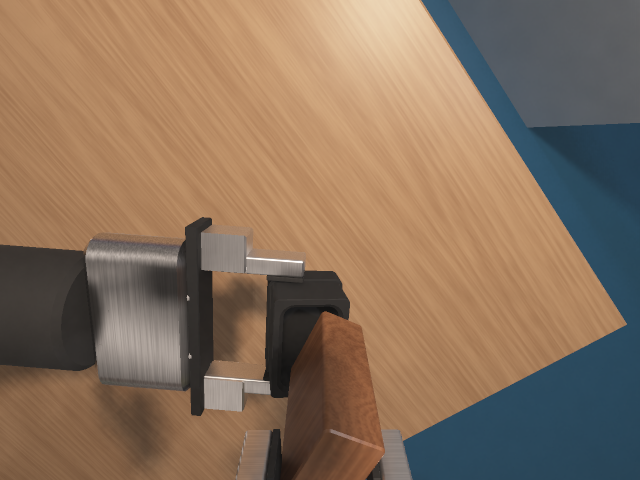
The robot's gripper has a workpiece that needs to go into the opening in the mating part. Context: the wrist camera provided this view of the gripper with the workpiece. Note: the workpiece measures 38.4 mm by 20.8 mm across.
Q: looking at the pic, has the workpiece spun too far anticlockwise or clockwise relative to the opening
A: clockwise

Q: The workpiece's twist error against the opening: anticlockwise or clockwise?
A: The twist error is clockwise.

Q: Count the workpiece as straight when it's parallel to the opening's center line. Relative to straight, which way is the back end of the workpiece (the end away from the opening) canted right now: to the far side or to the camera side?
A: Far side

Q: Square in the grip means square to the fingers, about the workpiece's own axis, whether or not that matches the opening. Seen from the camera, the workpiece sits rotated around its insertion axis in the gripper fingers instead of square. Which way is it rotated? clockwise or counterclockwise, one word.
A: clockwise

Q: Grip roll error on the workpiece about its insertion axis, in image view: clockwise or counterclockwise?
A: clockwise

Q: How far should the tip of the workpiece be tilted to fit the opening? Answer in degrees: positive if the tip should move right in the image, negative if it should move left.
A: -11.0°

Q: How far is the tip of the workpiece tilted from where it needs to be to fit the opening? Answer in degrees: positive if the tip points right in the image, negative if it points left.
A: +11.0°

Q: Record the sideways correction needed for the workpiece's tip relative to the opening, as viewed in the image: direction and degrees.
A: Left, 11.0°

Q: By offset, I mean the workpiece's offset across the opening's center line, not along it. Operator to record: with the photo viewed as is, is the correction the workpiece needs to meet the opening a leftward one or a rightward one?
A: Leftward
